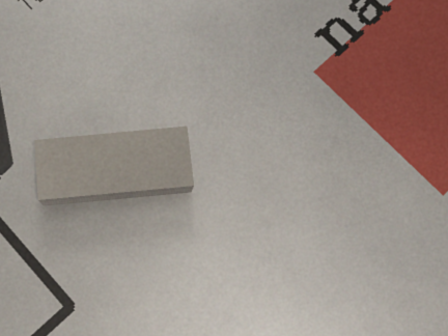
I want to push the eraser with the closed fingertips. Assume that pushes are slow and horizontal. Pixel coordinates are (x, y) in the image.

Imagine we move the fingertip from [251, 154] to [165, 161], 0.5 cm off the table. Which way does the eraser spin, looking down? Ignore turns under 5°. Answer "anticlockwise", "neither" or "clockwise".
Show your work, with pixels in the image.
In the image, it goes mostly left.
The center of mass is at [114, 166].
The push's line passes through the center of mass.
Pushing left, through the center of mass, slides it with almost no turn.
Answer: neither
